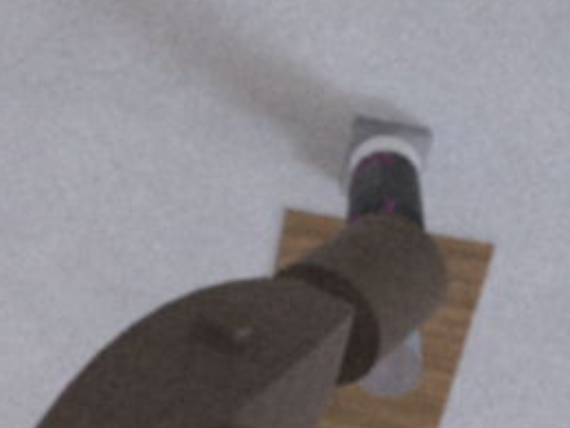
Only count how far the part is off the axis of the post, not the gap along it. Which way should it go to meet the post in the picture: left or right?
Left

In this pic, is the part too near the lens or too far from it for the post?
Too near

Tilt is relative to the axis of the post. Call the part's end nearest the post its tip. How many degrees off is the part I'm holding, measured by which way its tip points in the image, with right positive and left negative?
27°

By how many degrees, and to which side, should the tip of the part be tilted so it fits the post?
27° to the left
